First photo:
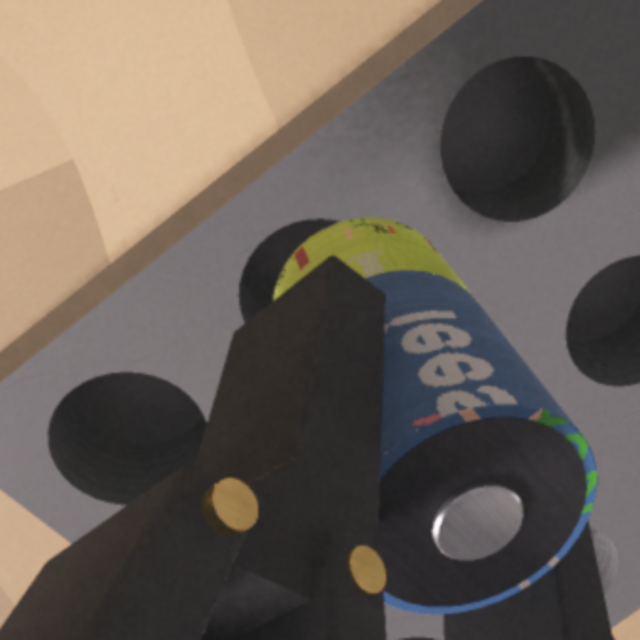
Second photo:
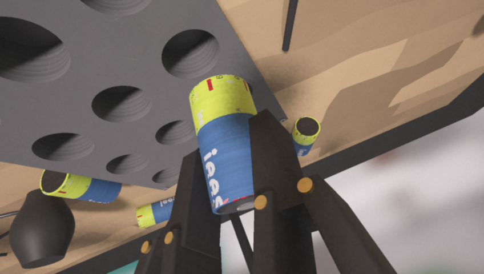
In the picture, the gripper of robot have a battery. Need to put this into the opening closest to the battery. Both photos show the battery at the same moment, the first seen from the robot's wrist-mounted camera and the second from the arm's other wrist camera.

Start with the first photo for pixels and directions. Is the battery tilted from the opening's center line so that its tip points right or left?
left
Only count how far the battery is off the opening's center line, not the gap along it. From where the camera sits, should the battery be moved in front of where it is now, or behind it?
behind
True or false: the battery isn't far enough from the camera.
True
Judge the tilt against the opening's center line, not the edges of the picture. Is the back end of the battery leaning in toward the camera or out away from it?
away
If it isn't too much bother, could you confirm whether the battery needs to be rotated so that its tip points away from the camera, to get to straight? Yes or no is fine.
Yes
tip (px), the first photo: (363,301)
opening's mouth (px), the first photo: (319,296)
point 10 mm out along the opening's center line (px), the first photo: (323,312)
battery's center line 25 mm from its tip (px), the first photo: (398,370)
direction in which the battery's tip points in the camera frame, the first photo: [-0.29, -0.50, 0.82]
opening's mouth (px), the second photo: (191,56)
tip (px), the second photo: (219,94)
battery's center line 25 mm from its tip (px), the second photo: (229,134)
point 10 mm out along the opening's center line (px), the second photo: (196,68)
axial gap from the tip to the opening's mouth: 26.2 mm
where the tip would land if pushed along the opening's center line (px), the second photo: (204,62)
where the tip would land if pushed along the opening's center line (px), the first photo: (345,259)
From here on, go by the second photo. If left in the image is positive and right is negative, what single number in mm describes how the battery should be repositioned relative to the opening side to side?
+5.4 mm
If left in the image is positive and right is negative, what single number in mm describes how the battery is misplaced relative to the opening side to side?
-5.4 mm
